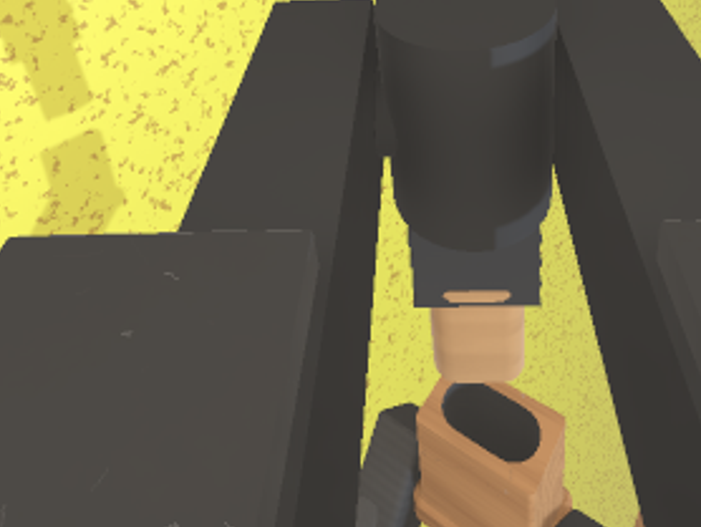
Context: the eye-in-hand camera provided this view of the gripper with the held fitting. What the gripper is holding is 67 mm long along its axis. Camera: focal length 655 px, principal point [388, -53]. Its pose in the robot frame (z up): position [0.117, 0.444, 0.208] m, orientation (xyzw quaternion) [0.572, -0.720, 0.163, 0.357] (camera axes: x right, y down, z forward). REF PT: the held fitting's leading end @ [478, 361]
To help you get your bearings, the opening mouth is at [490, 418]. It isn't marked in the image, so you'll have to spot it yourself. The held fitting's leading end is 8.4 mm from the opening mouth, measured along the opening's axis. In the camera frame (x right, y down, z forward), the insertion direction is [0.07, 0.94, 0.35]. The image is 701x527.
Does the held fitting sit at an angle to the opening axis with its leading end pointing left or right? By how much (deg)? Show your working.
Leading end at [478, 361]
50 mm back along its center line: [468, 112]
If it were straight, that would be at [470, 97]
The difference has a component of 2.3 px left
At about 7.55 px/mm, that's 2.3 / 7.55 = 0.3 mm
Its back end leans asin(0.3 / 50) = 0° that way
Answer: 0°
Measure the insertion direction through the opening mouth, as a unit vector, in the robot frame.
[-1.00, 0.00, -0.03]
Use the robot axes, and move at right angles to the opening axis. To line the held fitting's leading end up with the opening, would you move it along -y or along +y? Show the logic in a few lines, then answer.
Move right ≈ 1.5 mm, along [-0.02, -0.63, 0.78]
Move to the far side ≈ -3.4 mm, along [0.02, -0.78, -0.63]
y: 1.5 × -0.63 + -3.4 × -0.78 = 1.7 mm
Answer: +y
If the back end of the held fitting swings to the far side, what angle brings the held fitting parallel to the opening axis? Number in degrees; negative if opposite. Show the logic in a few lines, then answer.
If it were straight, the held fitting would be seen about 37° from end-on
It's seen about 33° from end-on
Its back end leans 37 - 33 = 4° to the near side, so its leading end points to the far side
Answer: 4
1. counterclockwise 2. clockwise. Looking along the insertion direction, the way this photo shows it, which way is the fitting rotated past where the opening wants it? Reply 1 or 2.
1
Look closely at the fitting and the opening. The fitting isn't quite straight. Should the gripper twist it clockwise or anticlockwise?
clockwise
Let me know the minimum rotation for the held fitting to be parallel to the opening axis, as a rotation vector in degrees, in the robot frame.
[0, 2, -3]
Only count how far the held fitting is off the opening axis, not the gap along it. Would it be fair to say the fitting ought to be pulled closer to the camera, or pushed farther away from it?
pulled
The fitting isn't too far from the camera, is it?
Yes, it is.
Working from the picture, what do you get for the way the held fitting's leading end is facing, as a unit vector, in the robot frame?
[-1.00, -0.06, -0.06]
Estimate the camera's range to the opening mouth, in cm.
13.1 cm
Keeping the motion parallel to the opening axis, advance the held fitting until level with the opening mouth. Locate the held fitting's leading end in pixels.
[480, 397]
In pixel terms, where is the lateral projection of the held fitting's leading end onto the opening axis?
[489, 381]
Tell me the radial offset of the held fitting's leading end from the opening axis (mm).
3.7 mm
